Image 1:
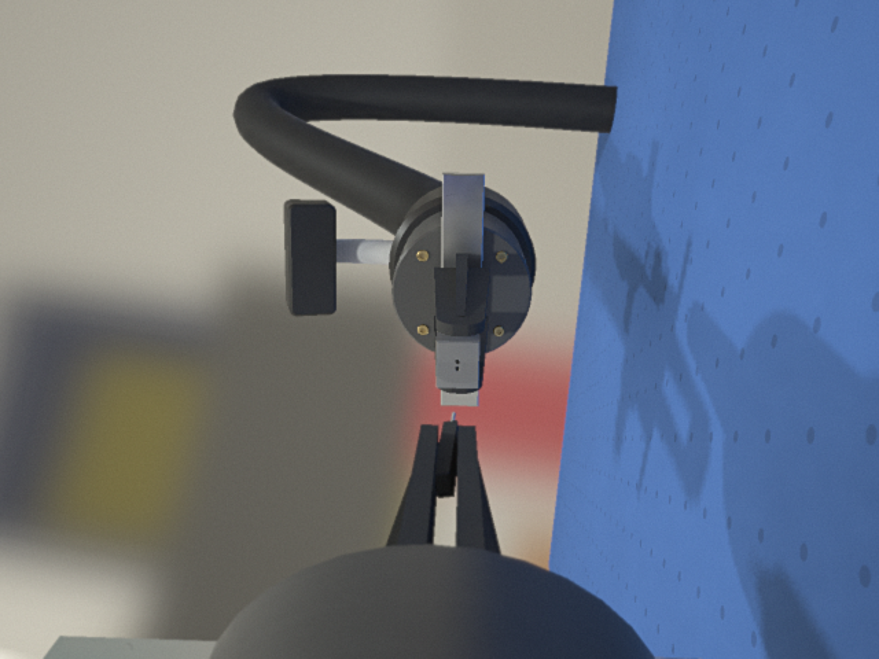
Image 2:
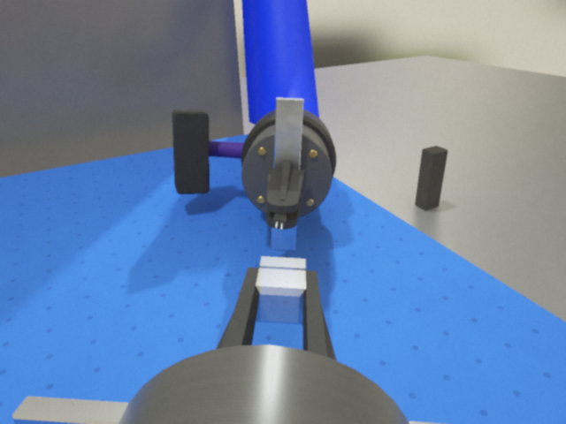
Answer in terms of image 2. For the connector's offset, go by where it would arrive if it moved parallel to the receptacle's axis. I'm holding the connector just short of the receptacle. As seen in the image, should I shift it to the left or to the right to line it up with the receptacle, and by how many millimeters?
To the right, 3.8 mm
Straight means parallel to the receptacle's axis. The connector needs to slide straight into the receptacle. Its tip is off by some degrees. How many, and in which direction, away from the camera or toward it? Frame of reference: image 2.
3 degrees, away from the camera.
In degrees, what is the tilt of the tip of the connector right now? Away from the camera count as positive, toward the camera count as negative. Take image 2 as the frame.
+3°
